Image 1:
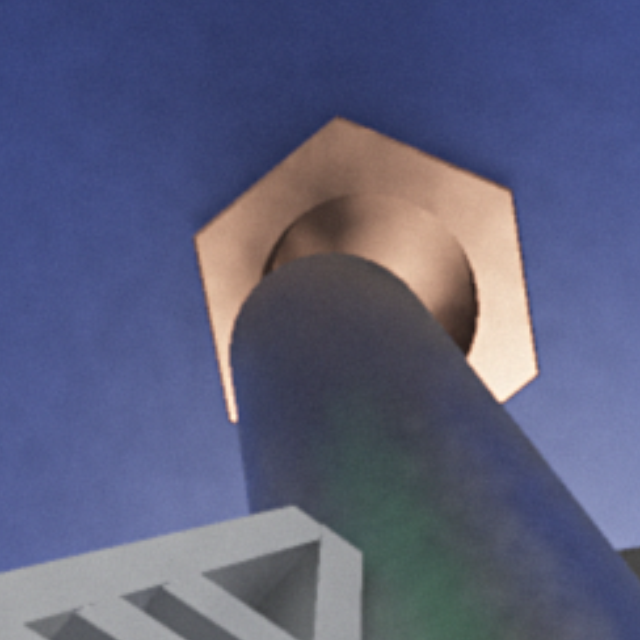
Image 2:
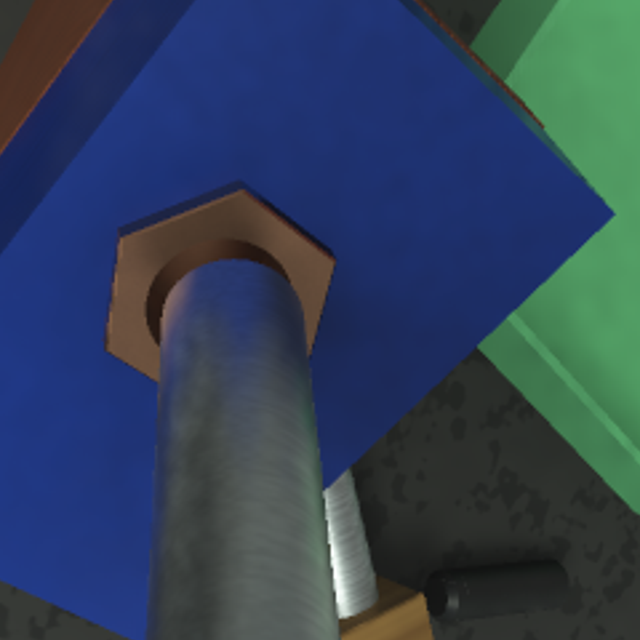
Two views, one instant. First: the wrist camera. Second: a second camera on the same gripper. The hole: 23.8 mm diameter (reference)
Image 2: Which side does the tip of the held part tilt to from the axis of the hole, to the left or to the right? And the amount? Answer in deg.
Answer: 8 degrees right

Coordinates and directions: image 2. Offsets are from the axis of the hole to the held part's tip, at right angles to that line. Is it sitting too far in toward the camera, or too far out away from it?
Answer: Too far in toward the camera

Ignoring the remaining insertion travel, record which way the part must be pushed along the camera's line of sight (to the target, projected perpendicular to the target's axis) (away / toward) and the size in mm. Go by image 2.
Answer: Away, 5.1 mm
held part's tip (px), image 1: [334, 358]
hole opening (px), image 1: [369, 307]
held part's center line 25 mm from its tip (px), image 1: [357, 413]
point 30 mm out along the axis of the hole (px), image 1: [364, 334]
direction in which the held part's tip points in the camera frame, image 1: [-0.21, -0.36, 0.91]
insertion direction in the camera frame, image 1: [-0.10, -0.28, 0.95]
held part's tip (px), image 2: [233, 323]
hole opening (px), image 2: [219, 307]
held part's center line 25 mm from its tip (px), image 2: [236, 425]
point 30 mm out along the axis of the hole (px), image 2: [251, 417]
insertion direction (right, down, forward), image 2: [-0.17, -0.67, 0.72]
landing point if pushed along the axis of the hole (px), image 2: [219, 278]
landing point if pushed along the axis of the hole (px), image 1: [338, 344]

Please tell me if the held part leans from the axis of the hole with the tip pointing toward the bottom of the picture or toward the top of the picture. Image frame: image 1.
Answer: up

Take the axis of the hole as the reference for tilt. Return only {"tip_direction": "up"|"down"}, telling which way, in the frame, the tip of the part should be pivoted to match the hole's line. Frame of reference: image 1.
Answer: {"tip_direction": "down"}
